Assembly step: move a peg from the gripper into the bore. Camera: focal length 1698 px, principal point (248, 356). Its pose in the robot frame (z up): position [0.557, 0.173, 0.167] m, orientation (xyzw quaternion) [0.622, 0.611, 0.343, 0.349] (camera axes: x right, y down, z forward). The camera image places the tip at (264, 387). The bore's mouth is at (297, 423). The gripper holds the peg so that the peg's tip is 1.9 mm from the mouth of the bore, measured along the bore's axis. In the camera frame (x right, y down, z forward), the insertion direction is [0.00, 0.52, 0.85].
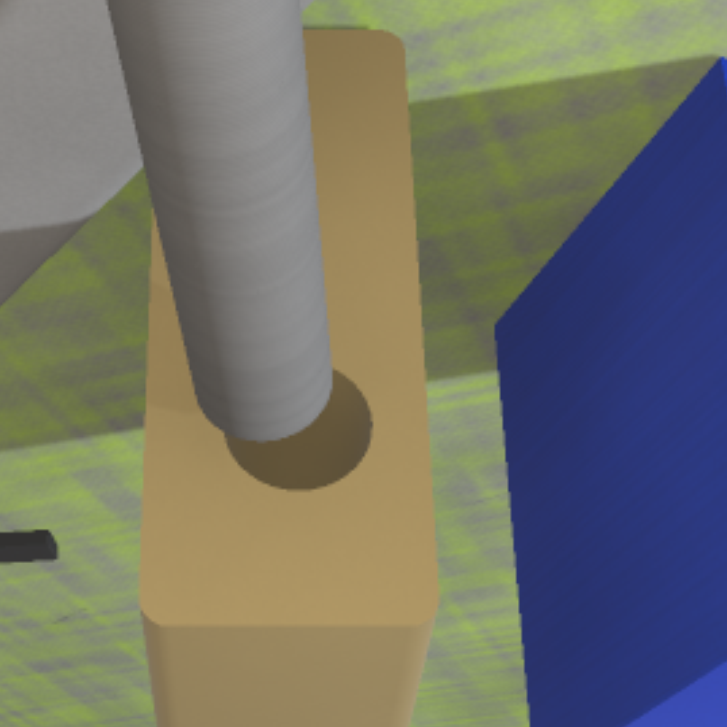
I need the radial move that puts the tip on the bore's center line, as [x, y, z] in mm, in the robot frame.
[0.1, 4.0, 4.0]
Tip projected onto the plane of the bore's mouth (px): (264, 395)

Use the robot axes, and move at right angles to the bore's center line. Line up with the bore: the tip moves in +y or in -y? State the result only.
+y
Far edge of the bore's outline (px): (299, 360)

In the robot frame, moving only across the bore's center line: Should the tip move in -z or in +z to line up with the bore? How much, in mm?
4.0 mm +z

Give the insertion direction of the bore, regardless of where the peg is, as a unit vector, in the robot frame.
[1.00, -0.02, 0.00]

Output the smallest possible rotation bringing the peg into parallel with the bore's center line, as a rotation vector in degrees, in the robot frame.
[0, 0, -5]
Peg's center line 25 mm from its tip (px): (246, 271)

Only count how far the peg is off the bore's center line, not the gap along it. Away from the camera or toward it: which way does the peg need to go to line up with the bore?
toward

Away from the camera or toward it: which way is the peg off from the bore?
away
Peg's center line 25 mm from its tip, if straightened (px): (266, 270)

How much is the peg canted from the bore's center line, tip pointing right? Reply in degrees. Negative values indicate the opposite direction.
+5

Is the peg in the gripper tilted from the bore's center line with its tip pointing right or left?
Right
